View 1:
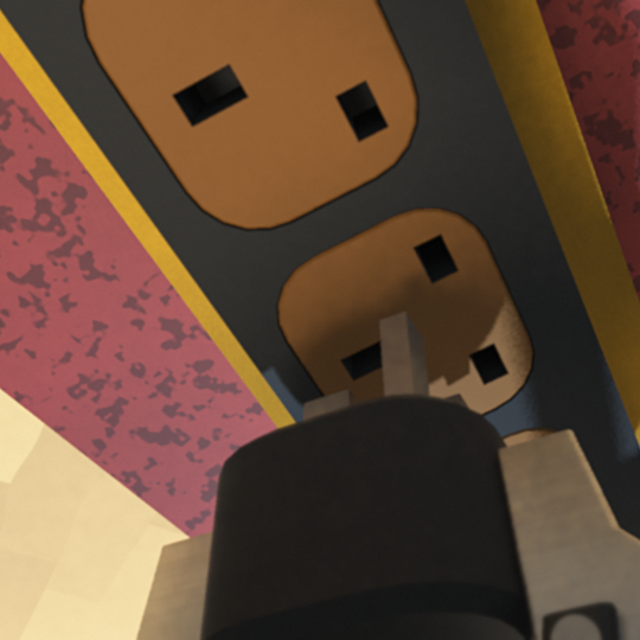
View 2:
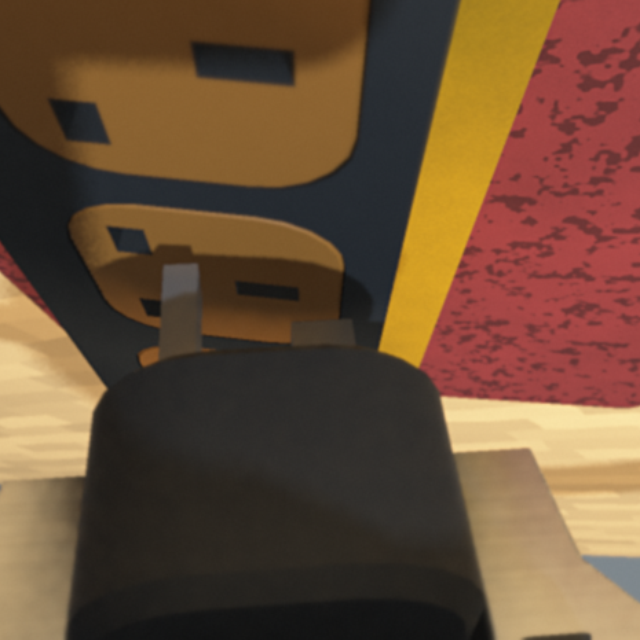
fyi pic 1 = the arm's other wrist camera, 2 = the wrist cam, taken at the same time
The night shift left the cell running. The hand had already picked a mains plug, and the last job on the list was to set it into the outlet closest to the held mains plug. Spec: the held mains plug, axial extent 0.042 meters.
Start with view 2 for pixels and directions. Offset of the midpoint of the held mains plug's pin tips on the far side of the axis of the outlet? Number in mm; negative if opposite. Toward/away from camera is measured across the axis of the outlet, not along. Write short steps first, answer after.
View 2: leading end at (264, 330), outlet at (213, 285)
View 1: leading end at (374, 386), outlet at (411, 339)
Let g be the gap along the axis, d the offset away from view 2's camera, and s the offset to the right in view 2
s ≈ 7.8 mm
In view 2 it looks 4.7 mm out along the axis: 0.92 g + 0.4 d - 0.01 s = 4.7
In view 1 it looks 5.6 mm out along the axis: 0.51 g - 0.86 d + 0.06 s = 5.6
Solving: g = 6.2 mm, d = -2.3 mm
Answer: -2.3
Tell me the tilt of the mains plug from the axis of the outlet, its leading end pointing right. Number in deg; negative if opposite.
-8
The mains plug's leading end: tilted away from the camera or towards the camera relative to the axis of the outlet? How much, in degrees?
away, 18°
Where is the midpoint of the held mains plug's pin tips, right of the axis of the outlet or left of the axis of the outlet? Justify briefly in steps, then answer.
Leading end at (264, 330), outlet at (213, 285)
Gap along the axis ≈ 6.2 mm
Pushed straight in, it lands at (270, 288)
Its miss has a component of 57.0 px right
Scale that way ≈ 7.34 px/mm
Offset = 57.0 / 7.34 = 7.8 mm
Answer: right
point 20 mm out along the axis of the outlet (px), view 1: (431, 411)
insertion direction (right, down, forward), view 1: [-0.13, -0.47, 0.87]
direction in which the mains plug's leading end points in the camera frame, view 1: [-0.07, -0.74, 0.67]
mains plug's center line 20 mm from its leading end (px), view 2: (271, 466)
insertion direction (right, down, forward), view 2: [0.12, -0.89, 0.43]
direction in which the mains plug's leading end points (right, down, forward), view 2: [-0.07, -0.74, 0.67]
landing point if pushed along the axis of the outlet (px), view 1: (370, 365)
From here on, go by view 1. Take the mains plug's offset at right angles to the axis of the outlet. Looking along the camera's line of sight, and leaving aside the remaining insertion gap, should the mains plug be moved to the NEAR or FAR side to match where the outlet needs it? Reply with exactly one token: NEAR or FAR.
NEAR
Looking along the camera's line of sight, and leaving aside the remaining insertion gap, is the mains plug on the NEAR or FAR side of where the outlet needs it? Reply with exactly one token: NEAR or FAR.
FAR
